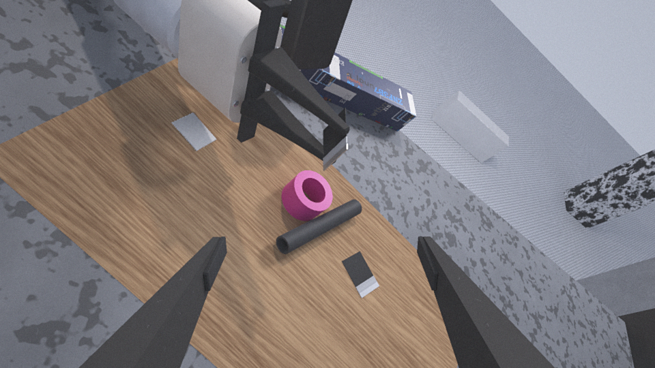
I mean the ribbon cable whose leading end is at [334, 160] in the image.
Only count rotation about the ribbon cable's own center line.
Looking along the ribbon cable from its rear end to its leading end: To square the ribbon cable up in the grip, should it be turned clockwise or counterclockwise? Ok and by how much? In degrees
clockwise, 17.1°

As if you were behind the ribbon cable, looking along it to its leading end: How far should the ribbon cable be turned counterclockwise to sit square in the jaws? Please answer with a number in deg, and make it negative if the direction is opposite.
-17.1

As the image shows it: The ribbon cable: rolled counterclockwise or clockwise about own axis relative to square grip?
clockwise
